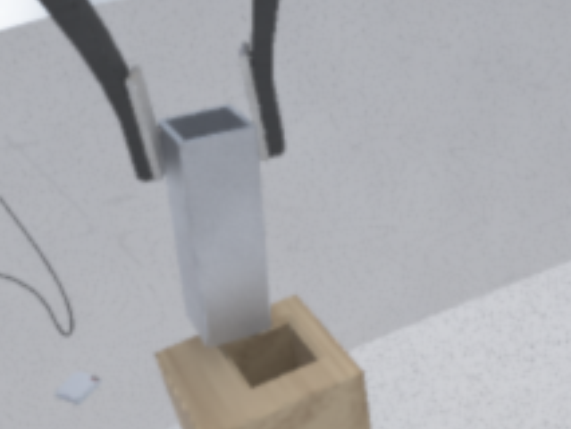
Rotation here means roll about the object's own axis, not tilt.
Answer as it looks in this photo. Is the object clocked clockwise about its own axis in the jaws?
no
